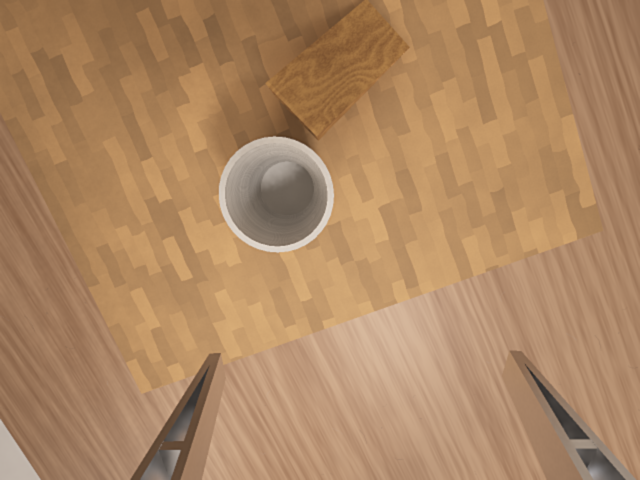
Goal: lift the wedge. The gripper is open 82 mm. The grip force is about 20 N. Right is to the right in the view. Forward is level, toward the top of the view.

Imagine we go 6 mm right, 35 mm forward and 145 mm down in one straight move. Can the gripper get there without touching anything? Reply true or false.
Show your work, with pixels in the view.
Path of the gripper's tip: (363, 364) to (353, 200)
Height above the table: 194 mm to 49 mm
Nothing is in the way.
Answer: true
